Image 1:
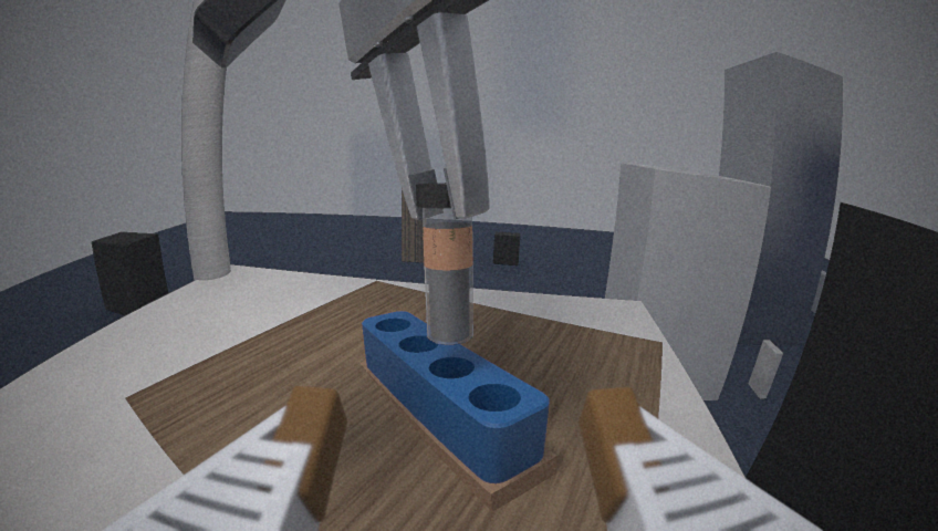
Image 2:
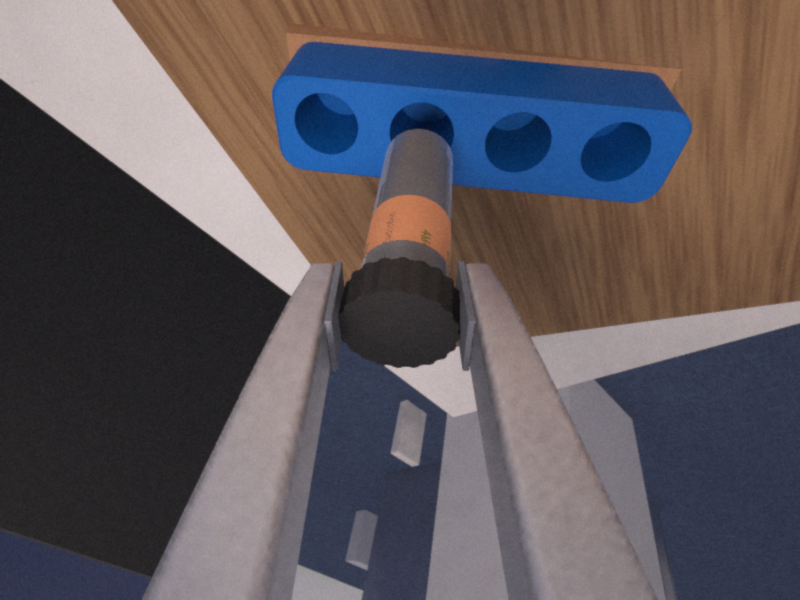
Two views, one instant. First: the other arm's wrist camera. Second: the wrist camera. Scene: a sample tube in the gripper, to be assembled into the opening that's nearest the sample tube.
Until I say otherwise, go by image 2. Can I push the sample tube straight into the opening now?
Yes. It's lined up and straight, so push it straight in.
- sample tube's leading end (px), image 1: [450, 336]
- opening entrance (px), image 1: [451, 367]
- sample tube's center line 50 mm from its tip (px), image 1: [448, 251]
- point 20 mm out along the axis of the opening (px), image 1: [450, 337]
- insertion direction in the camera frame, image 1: [0.01, 0.97, 0.24]
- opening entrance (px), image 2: [421, 134]
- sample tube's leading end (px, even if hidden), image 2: [419, 159]
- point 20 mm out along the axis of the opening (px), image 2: [418, 159]
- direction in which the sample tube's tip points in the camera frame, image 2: [0.09, -0.74, 0.67]
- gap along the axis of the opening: 20.3 mm
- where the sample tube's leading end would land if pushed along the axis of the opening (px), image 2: [422, 134]
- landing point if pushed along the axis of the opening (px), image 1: [451, 367]
